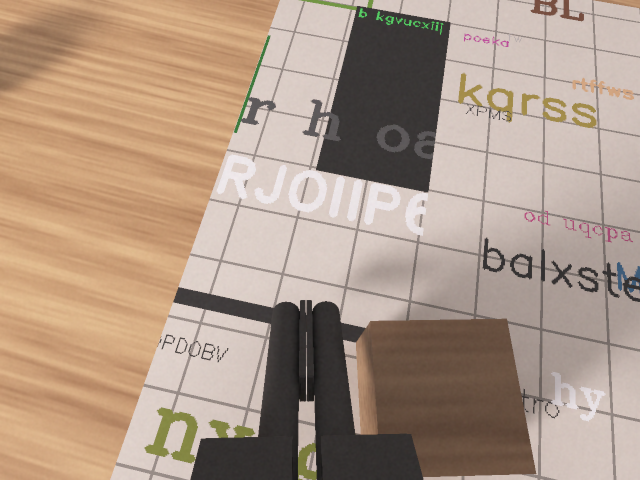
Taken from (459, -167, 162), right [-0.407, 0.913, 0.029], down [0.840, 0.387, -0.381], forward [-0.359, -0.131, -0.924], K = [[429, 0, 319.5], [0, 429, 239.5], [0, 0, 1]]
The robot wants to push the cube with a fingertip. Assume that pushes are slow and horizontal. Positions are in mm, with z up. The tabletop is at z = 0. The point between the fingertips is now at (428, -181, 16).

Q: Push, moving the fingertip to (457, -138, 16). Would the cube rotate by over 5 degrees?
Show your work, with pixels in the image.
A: The push goes from (306, 310) to (393, 453).
In the image, it goes mostly down.
The center of mass is at (429, 396).
The push's line passes left of the center of mass.
Pushing down, left of the center of mass, turns it counterclockwise.
Answer: Yes.

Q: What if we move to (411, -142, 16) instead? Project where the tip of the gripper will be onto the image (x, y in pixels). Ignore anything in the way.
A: (428, 310)

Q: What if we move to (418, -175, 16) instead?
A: (334, 291)
